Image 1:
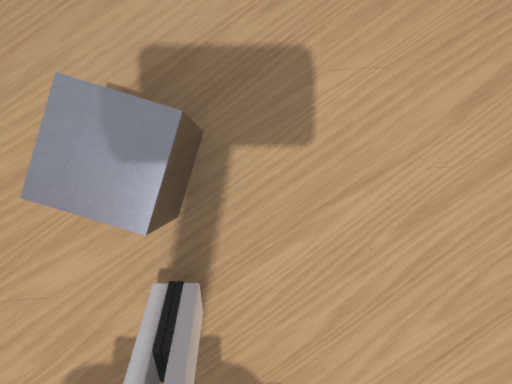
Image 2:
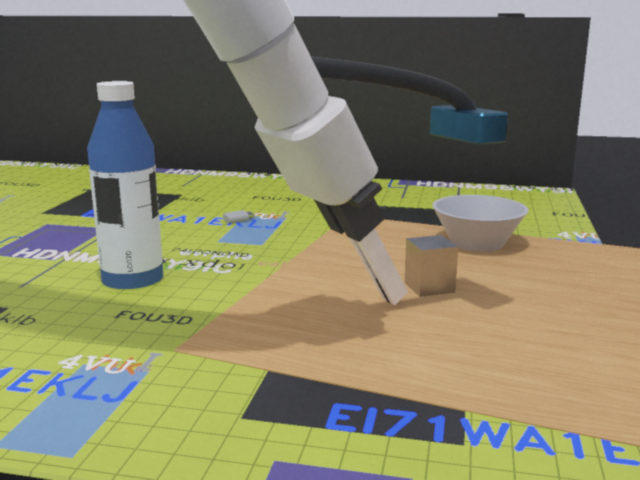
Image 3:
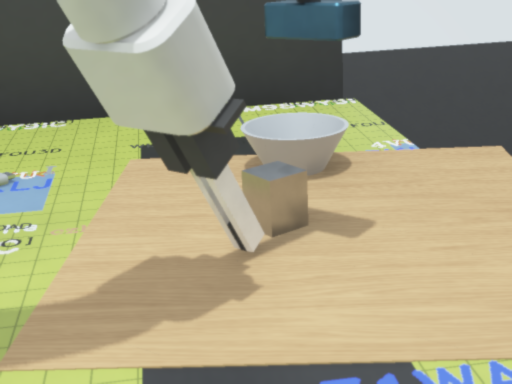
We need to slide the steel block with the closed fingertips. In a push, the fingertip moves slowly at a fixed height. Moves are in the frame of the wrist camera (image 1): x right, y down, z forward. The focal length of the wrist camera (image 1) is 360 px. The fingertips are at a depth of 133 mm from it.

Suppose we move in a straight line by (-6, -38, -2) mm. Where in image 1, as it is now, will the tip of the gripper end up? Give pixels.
(161, 194)

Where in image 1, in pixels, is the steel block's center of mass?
(128, 158)

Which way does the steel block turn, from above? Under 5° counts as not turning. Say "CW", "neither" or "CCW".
CCW

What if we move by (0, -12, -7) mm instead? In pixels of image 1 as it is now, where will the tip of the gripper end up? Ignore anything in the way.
(174, 266)
